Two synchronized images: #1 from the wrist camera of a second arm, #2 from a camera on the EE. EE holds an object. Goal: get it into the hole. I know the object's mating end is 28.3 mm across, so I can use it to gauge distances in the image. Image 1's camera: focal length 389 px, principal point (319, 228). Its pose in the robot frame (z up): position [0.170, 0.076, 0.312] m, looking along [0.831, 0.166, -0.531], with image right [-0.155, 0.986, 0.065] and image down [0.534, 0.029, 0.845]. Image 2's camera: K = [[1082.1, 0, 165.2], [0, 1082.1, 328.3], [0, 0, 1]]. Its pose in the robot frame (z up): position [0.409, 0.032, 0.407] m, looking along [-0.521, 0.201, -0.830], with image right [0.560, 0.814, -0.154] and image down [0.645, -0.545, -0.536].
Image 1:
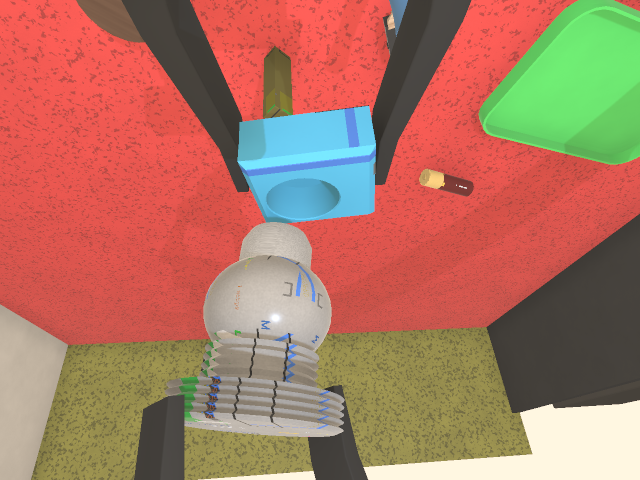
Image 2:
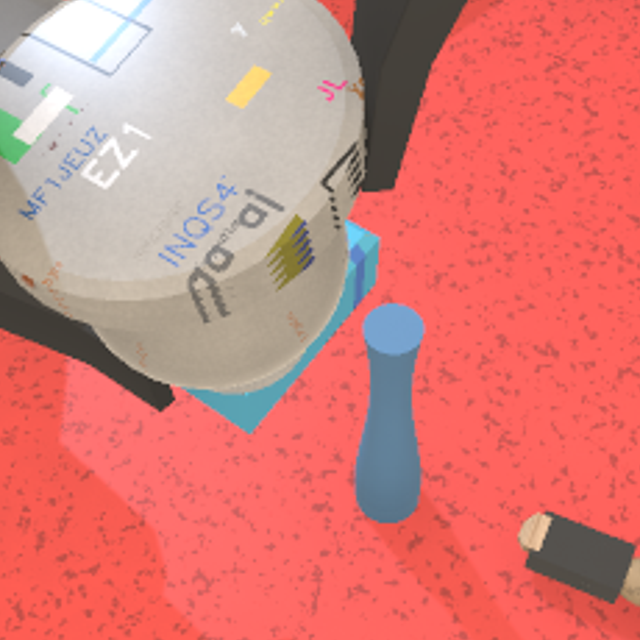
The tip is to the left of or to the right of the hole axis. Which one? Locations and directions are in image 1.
Left
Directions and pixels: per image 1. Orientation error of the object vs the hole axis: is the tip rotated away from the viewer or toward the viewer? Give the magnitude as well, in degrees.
2 deg away
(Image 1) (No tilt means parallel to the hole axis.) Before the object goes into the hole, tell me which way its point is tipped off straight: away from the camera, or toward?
Away
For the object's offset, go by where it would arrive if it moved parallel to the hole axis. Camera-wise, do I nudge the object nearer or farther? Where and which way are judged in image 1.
nearer
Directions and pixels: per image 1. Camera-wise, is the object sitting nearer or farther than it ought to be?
farther
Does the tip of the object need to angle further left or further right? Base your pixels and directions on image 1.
Further left
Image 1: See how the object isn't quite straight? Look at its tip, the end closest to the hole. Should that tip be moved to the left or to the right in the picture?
Left
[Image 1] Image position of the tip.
(278, 237)
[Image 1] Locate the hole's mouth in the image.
(303, 200)
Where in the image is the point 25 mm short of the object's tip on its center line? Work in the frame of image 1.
(271, 293)
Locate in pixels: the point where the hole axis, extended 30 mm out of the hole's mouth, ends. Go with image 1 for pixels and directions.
(307, 271)
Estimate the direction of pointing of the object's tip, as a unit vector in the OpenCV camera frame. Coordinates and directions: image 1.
[0.06, -0.85, 0.53]
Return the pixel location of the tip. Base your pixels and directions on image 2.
(243, 337)
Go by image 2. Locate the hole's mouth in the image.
(230, 280)
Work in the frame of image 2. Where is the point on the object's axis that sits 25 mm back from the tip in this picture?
(217, 274)
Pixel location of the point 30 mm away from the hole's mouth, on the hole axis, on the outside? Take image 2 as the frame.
(219, 192)
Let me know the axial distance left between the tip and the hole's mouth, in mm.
8
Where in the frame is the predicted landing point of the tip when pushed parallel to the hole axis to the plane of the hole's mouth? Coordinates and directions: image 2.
(245, 356)
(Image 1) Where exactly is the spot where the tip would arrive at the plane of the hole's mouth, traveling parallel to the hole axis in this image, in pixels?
(278, 221)
